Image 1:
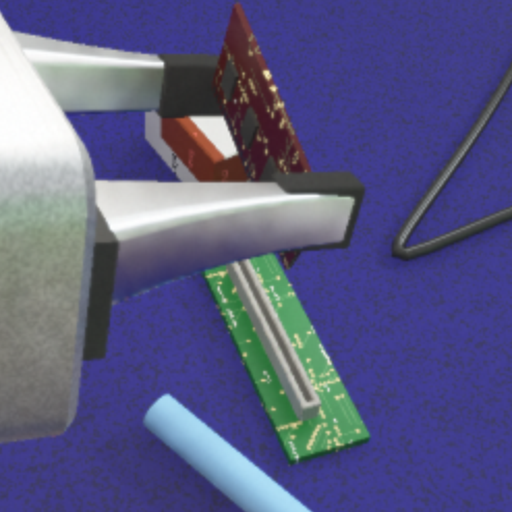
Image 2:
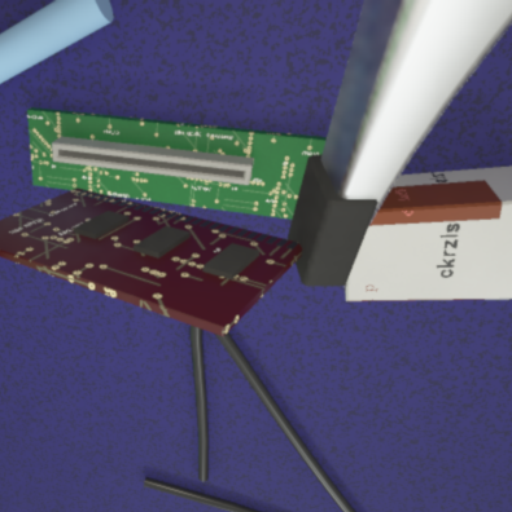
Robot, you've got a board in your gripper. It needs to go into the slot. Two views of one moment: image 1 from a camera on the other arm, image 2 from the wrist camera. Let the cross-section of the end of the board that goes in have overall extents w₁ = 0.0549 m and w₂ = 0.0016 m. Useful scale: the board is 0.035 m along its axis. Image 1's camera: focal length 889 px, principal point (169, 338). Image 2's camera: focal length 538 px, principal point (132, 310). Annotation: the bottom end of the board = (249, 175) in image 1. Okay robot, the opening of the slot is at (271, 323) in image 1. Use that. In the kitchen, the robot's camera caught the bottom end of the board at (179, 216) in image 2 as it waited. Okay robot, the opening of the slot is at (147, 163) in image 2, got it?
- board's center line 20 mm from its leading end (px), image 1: (265, 137)
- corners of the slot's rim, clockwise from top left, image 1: (235, 256), (241, 255), (312, 398), (306, 400)
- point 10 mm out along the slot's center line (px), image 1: (276, 302)
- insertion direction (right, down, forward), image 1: [-0.03, 0.59, 0.81]
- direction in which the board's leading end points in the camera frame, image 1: [-0.11, 0.29, 0.95]
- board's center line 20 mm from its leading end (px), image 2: (124, 248)
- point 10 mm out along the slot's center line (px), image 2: (138, 175)
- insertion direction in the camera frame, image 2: [0.26, -0.53, 0.80]
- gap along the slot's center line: 43.9 mm
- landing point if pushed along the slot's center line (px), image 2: (209, 153)
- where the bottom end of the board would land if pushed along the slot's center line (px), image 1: (234, 283)

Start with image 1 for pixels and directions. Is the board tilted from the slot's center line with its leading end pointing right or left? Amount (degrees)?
8° left

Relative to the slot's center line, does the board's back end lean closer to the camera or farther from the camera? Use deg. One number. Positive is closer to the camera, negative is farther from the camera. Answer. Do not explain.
18

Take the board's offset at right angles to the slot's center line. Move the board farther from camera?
No

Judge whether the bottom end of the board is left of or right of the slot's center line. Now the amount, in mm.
12.7 mm left

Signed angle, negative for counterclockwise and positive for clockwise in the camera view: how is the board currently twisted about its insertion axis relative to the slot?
-2°

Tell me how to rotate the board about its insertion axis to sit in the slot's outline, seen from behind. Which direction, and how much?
Clockwise, 2 degrees
